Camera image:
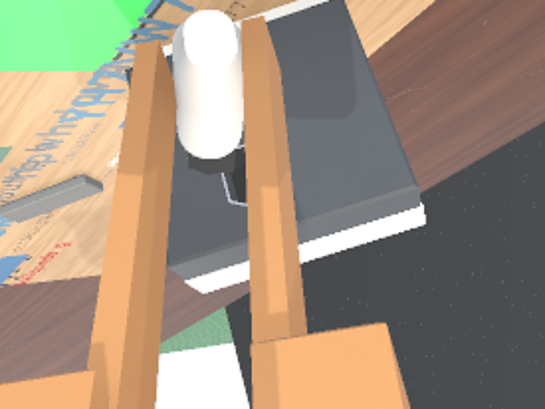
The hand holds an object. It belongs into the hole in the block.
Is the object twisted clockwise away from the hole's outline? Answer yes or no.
Yes
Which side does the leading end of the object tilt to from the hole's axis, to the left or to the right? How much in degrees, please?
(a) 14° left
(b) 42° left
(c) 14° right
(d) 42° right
a
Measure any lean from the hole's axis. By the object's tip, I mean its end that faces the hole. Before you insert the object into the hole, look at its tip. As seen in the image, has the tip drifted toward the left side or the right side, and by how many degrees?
The left side, 14 degrees
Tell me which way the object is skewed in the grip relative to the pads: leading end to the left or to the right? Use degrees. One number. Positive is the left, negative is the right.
15
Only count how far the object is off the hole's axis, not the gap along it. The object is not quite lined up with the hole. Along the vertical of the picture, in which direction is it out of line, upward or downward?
Downward
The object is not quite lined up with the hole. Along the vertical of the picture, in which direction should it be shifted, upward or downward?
Upward
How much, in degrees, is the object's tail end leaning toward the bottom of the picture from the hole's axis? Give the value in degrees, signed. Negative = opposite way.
-5
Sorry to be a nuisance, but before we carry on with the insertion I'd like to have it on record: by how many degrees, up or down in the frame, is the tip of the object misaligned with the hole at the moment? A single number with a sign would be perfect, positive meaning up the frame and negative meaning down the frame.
-5°
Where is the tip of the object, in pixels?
(207, 144)
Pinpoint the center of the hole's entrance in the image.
(244, 175)
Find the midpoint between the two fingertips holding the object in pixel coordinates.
(208, 53)
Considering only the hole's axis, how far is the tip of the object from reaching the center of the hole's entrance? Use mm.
36.3 mm
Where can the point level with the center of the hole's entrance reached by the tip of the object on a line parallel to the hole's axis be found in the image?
(241, 187)
